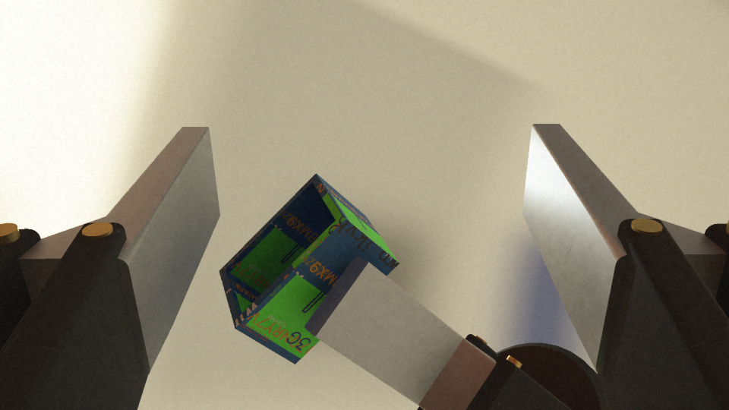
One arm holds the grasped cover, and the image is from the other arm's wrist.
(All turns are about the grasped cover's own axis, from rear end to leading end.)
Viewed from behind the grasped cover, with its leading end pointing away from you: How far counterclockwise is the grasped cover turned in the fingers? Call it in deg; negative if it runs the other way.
17
